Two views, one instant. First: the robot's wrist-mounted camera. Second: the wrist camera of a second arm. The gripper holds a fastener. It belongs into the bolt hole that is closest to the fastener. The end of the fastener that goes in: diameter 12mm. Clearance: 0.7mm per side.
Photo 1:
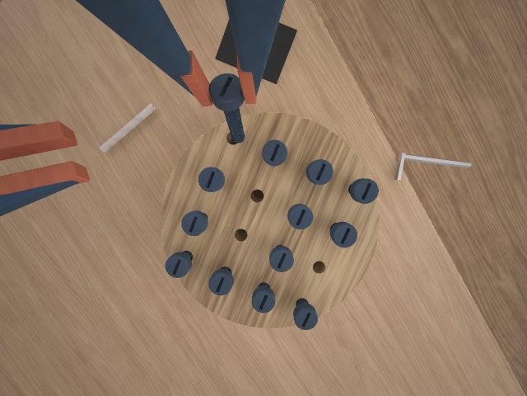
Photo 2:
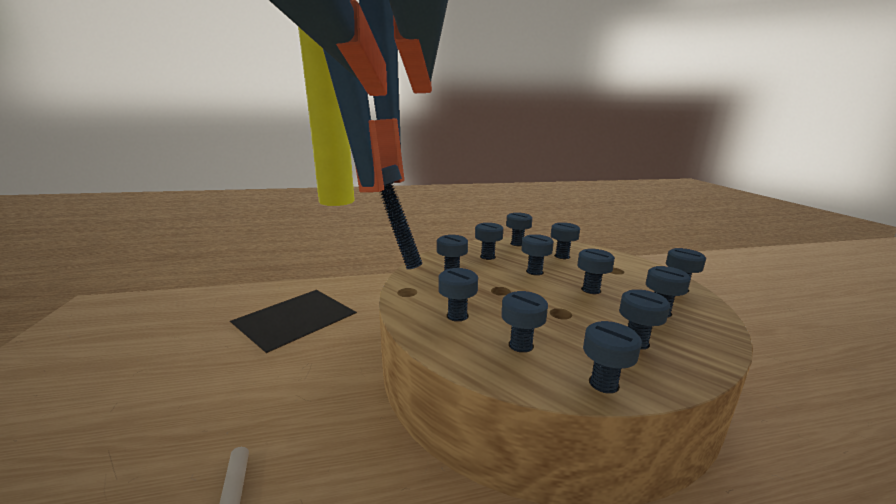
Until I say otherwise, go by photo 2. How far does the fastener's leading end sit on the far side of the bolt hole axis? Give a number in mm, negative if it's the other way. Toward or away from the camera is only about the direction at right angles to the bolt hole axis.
+5.6
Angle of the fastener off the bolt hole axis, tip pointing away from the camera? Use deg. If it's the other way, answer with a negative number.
-9
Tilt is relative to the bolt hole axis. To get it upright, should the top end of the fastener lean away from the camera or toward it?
toward
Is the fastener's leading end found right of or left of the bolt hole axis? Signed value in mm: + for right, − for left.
+5.4
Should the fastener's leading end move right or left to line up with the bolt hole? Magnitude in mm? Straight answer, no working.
left, 5.4 mm
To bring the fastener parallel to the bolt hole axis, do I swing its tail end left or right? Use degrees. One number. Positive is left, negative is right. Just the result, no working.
-18
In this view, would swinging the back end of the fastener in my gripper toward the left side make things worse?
Yes
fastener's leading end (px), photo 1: (238, 137)
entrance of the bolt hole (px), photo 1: (233, 137)
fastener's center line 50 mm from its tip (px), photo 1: (229, 102)
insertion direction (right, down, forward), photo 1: [0.02, -0.10, 0.99]
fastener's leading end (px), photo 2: (414, 266)
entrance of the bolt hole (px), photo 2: (407, 292)
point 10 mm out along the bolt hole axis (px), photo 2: (406, 278)
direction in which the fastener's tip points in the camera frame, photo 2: [0.31, 0.92, 0.23]
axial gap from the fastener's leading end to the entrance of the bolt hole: 16.3 mm
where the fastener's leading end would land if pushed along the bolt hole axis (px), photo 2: (415, 288)
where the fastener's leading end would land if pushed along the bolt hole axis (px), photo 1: (240, 140)
